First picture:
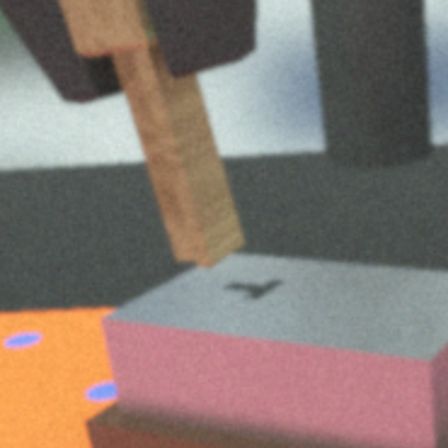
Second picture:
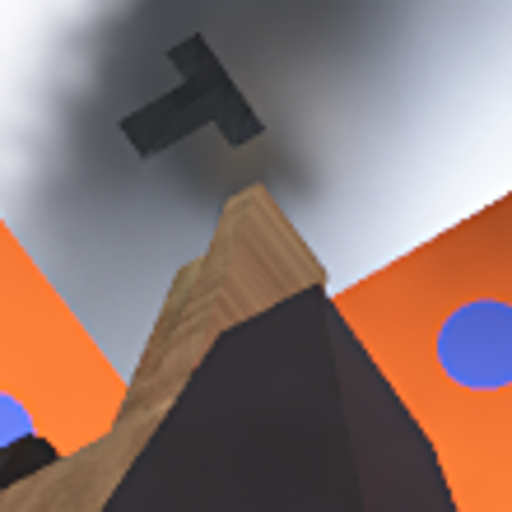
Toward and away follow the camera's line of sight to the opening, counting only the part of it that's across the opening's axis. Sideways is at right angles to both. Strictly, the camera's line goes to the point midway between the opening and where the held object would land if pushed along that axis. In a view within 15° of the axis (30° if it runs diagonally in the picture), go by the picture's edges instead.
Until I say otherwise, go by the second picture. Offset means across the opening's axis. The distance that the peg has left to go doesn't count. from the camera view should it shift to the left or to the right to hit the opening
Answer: to the left

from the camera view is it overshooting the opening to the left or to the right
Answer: to the right

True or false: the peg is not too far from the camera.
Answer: False

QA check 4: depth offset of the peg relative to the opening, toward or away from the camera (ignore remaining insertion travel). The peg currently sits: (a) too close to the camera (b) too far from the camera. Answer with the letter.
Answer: b

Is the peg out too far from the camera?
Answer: Yes

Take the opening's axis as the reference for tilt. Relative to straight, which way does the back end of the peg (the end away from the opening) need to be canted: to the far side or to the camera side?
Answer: Camera side

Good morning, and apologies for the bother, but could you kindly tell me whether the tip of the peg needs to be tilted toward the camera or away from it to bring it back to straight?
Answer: Away
